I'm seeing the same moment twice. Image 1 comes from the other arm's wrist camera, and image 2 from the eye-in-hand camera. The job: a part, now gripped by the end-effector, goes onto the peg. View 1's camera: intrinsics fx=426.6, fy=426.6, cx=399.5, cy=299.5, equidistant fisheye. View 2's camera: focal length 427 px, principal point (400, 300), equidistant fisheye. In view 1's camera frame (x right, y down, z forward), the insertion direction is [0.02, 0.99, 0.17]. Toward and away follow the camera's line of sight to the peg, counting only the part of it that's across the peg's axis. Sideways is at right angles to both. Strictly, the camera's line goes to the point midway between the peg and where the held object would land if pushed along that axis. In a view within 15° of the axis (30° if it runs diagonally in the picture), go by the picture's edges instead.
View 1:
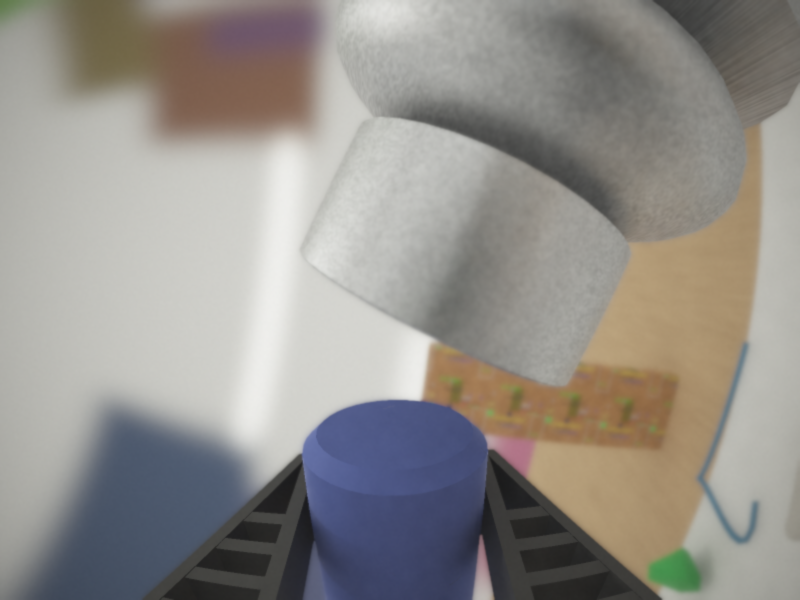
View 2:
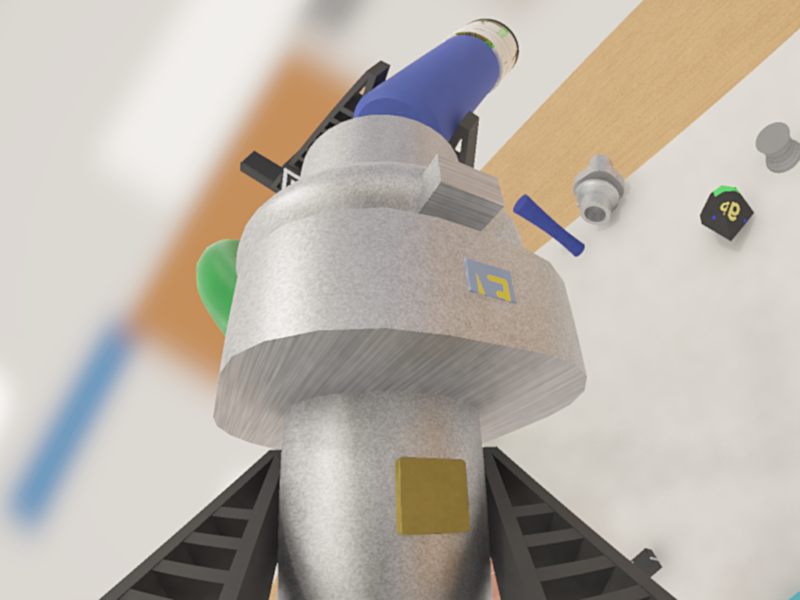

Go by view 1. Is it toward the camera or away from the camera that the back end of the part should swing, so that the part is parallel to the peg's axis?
toward
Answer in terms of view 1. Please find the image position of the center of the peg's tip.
(394, 428)
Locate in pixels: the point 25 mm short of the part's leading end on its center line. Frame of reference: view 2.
(380, 272)
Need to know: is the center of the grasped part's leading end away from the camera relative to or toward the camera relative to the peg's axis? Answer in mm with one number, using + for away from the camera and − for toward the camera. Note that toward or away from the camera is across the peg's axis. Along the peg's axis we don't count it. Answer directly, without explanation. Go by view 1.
-0.7
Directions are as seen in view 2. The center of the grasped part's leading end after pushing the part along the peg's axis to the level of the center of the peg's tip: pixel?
(409, 148)
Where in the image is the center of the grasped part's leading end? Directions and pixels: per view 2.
(381, 179)
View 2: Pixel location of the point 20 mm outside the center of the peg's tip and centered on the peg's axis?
(351, 176)
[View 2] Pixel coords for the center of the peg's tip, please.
(392, 135)
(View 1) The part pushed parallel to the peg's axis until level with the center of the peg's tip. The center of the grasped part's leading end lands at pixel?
(434, 430)
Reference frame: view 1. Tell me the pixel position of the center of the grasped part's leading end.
(435, 313)
